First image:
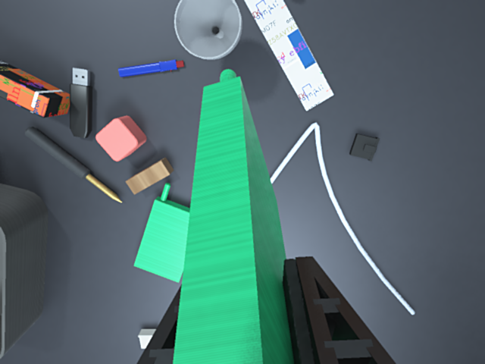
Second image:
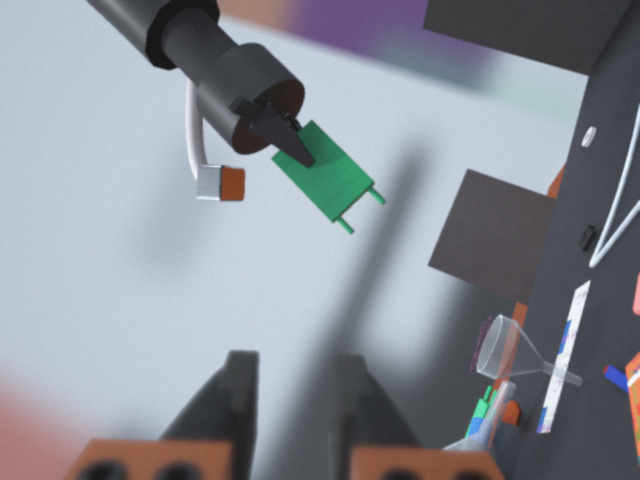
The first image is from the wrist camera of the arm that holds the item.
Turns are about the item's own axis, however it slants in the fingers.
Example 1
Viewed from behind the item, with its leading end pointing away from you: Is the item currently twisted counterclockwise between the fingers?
yes
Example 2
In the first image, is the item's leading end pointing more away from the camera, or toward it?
away
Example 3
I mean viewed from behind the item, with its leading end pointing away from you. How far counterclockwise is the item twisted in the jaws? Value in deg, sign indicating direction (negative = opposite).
13
